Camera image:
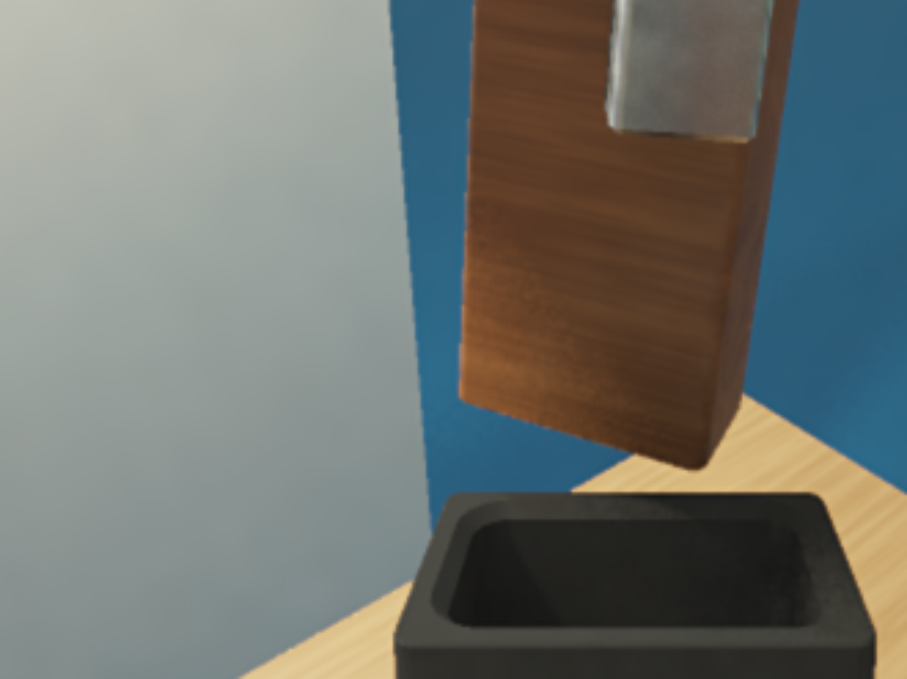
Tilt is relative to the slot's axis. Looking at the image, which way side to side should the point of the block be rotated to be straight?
Right

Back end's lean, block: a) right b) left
a

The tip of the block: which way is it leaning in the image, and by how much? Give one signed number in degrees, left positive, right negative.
5°

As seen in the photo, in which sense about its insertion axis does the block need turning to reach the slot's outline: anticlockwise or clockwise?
anticlockwise

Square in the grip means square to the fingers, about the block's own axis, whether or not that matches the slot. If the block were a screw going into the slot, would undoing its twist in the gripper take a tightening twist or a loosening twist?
It would take a loosening twist of 26 degrees.

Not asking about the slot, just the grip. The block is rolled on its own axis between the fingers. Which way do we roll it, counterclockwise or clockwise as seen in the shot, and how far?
Counterclockwise, 26°

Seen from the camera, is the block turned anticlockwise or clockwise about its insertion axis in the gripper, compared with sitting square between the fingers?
Clockwise

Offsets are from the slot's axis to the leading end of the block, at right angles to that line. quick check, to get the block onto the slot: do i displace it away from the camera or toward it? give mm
toward the camera, 24.5 mm

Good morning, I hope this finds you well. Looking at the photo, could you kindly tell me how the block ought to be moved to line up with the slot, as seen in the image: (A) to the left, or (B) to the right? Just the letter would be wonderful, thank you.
B

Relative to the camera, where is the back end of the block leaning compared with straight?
Toward the camera

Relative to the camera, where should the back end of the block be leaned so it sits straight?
Away from the camera

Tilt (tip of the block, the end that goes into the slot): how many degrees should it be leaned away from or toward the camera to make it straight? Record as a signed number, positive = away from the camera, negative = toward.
-10°
